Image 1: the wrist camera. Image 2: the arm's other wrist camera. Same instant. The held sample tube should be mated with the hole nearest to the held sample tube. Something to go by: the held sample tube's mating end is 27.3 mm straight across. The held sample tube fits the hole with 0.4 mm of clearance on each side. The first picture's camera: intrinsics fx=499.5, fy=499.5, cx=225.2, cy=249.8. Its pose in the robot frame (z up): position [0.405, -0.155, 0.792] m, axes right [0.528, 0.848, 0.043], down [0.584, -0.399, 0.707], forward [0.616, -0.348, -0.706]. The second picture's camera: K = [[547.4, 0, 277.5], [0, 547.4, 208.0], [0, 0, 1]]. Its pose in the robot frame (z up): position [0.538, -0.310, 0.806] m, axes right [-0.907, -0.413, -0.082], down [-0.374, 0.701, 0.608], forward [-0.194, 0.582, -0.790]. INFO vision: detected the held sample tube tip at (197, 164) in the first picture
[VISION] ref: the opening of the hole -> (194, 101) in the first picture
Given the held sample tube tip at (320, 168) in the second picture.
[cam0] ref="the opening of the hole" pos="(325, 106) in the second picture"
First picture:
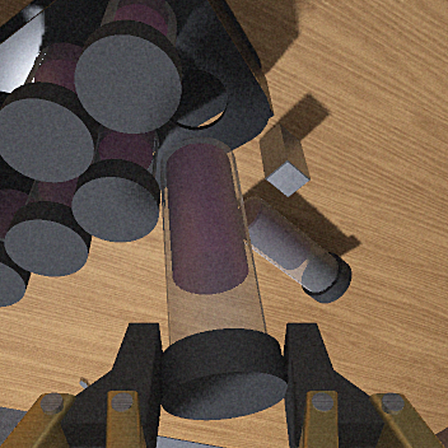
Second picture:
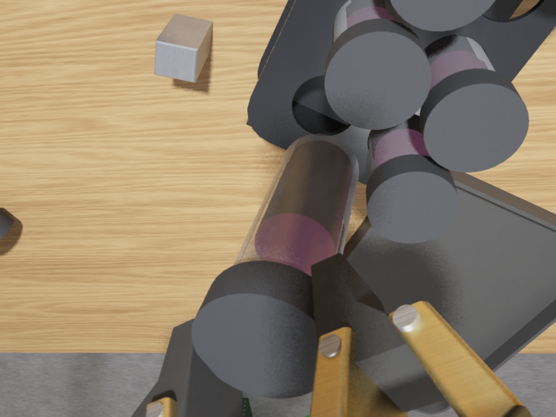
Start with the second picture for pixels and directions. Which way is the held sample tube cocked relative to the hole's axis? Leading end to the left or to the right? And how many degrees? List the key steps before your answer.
Leading end at (320, 168)
50 mm back along its center line: (292, 252)
If it were straight, that would be at (316, 265)
The difference has a component of 24.5 px to the left
At about 3.58 px/mm, that's 24.5 / 3.58 = 6.8 mm
Its rear end leans asin(6.8 / 50) = 8° that way, so its leading end points to the right
=> right, 8°
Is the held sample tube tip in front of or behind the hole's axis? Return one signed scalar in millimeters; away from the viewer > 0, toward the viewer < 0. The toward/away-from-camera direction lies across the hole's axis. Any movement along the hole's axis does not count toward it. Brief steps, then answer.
The second picture: leading end at (320, 168), hole at (325, 106)
The first picture: leading end at (197, 164), hole at (194, 101)
Let g be the gap along the axis, d the offset away from the second picture's camera, and s the offset to the right in the second picture
s ≈ -1.0 mm
In the second picture it looks 21.2 mm out along the axis: 0.45 g + 0.89 d = 21.2
In the first picture it looks 21.8 mm out along the axis: 0.48 g - 0.76 d - 0.44 s = 21.8
Solving: g = 45.7 mm, d = 0.7 mm
=> +0.7
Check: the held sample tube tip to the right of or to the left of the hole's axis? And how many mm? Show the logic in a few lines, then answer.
Leading end at (320, 168), hole at (325, 106)
Gap along the axis ≈ 45.8 mm
Pushed straight in, it lands at (322, 108)
Its miss has a component of 2.3 px to the left
Scale that way ≈ 2.4 px/mm
Offset = 2.3 / 2.4 = 1.0 mm
=> left, 1.0 mm
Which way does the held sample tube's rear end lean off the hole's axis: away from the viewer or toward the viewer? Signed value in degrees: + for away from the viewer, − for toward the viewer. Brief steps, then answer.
Leading end at (320, 168)
50 mm back along its center line: (292, 252)
If it were straight, that would be at (316, 265)
The difference has a component of 10.6 px toward the viewer
At about 2.64 px/mm, that's 10.6 / 2.64 = 4.0 mm
Its rear end leans asin(4.0 / 50) = 5° that way, so its leading end points away from the viewer
=> -5
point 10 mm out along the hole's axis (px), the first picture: (194, 113)
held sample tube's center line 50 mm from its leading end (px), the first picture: (211, 280)
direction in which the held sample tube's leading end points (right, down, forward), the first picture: [-0.11, -0.80, 0.59]
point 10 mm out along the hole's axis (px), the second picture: (324, 118)
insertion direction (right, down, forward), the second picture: [0.08, -0.61, 0.79]
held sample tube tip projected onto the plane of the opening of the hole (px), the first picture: (197, 101)
